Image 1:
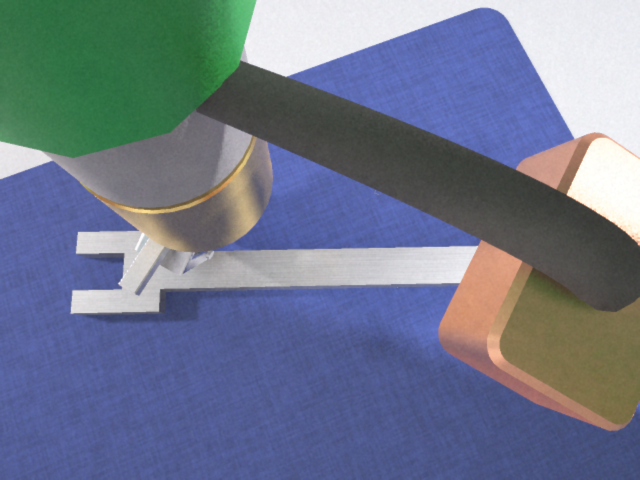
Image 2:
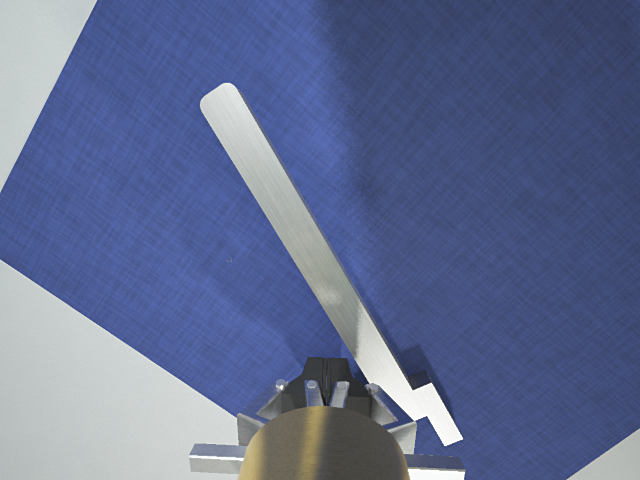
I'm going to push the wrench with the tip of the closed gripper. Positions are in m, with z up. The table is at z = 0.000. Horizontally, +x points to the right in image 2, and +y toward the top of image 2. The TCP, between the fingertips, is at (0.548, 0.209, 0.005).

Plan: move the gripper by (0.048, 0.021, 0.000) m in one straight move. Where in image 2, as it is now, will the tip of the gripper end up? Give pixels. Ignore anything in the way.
(415, 341)

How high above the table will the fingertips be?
0.005 m

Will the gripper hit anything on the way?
Yes

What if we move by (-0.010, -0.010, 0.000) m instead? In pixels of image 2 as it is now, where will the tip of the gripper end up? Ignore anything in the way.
(309, 386)
